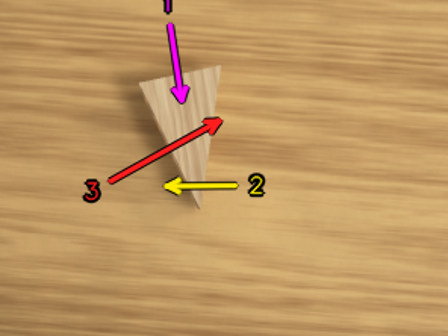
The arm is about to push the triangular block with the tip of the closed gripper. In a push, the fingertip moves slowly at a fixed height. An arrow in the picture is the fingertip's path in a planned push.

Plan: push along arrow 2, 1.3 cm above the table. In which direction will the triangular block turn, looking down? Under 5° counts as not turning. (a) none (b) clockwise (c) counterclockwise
b

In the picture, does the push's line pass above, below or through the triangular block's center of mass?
Below it

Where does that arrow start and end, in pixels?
From [235, 185] to [167, 186]
